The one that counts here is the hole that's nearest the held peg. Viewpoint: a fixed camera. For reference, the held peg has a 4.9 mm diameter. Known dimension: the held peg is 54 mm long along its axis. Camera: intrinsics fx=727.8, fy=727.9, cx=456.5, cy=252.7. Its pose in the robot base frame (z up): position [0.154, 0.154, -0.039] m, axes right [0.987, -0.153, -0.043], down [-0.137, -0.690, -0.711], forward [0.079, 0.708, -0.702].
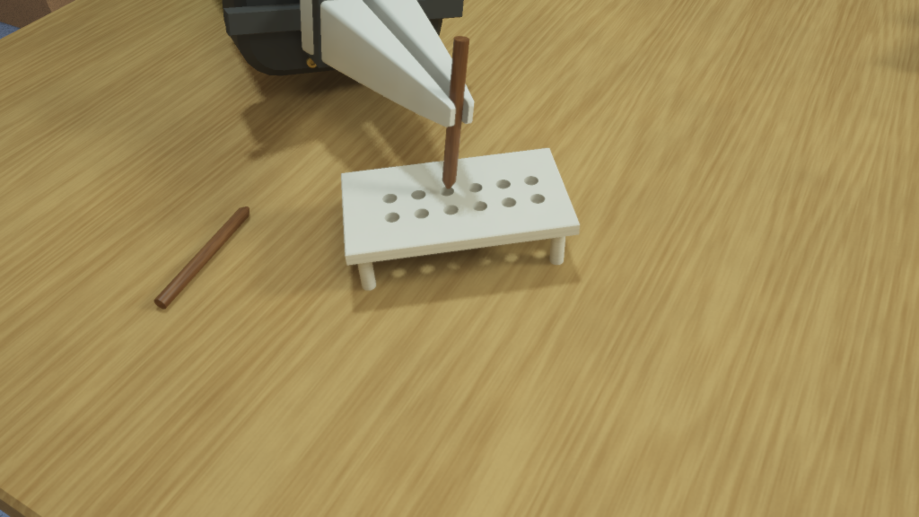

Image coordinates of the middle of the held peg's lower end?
x=448, y=187
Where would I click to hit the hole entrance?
x=446, y=191
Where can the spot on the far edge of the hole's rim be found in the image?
x=446, y=186
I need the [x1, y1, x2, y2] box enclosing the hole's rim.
[439, 186, 454, 196]
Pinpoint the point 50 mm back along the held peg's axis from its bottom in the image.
x=460, y=49
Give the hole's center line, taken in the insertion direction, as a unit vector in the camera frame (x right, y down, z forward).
[0.04, 0.71, 0.70]
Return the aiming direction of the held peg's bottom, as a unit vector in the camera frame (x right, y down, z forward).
[-0.08, 0.81, 0.59]
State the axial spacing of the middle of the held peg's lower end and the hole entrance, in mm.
2 mm
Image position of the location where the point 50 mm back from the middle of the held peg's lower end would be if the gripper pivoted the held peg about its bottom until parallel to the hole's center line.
x=440, y=60
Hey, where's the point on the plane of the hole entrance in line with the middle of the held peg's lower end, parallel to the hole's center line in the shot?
x=448, y=193
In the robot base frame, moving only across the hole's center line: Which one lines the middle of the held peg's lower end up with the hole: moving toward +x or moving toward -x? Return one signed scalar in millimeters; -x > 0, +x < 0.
0
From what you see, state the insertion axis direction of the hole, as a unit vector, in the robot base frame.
[0.00, 0.00, -1.00]
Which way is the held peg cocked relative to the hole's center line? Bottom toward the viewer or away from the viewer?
toward
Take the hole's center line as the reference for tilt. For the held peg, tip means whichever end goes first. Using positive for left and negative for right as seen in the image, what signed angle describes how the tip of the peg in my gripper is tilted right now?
8°
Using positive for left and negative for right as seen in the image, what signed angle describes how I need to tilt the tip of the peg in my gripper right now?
-8°
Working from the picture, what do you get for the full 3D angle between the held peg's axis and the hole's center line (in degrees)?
11°
